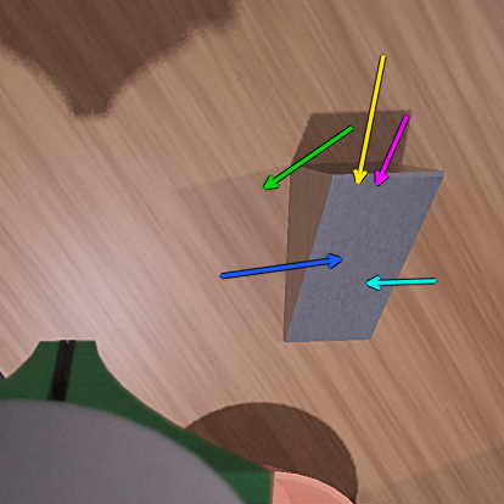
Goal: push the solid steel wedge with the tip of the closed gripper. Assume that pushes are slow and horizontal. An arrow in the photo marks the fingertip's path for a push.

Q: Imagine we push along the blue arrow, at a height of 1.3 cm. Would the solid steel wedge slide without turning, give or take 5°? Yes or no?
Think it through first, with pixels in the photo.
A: The push goes from (222, 276) to (339, 259).
In the photo, it goes mostly right.
The center of mass is at (346, 235).
The push's line passes below the center of mass.
Pushing right, below the center of mass, turns it counterclockwise.
Answer: No
